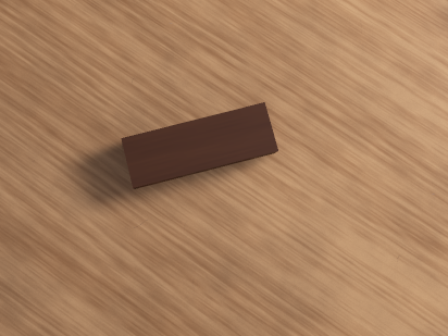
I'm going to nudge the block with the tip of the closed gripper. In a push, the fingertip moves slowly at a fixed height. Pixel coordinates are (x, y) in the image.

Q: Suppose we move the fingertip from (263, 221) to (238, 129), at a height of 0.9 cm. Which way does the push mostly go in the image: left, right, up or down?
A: up

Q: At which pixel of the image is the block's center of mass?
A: (199, 145)

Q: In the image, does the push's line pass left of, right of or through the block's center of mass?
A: Right of it

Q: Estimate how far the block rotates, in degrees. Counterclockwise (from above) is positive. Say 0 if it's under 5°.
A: 30
